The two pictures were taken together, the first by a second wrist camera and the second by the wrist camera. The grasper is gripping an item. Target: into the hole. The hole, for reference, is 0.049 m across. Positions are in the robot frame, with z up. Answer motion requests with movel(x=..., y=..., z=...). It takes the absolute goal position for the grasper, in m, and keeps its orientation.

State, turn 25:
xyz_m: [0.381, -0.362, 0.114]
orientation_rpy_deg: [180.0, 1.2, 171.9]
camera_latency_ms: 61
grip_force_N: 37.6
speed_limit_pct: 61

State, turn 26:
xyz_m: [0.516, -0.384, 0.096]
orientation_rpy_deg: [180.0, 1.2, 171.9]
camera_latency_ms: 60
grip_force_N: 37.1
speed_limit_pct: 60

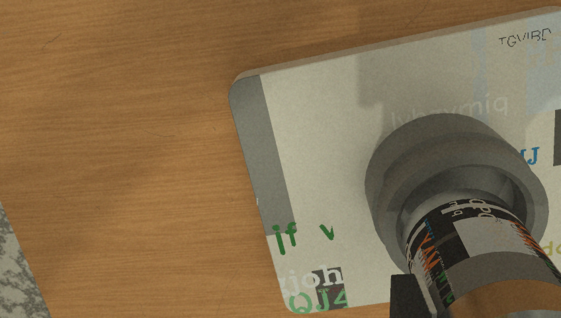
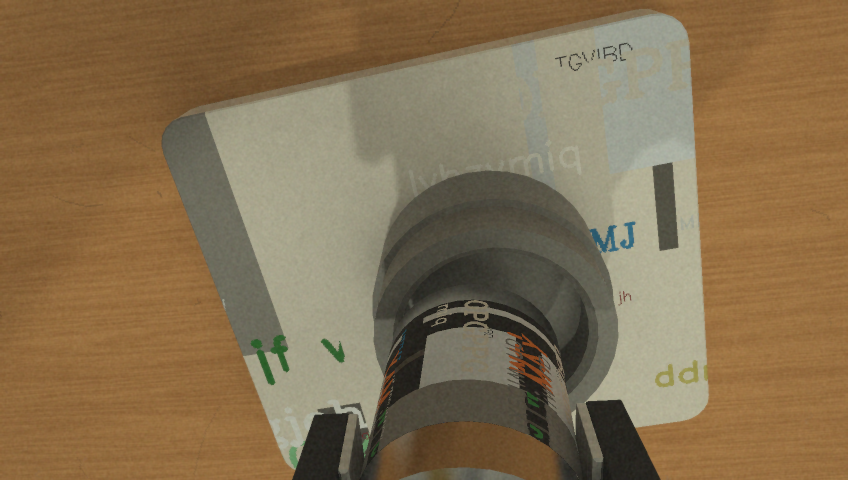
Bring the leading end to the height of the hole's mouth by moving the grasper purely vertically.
movel(x=0.516, y=-0.384, z=0.088)

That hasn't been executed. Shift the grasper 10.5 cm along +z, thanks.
movel(x=0.516, y=-0.384, z=0.201)

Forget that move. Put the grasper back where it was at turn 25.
movel(x=0.381, y=-0.362, z=0.114)
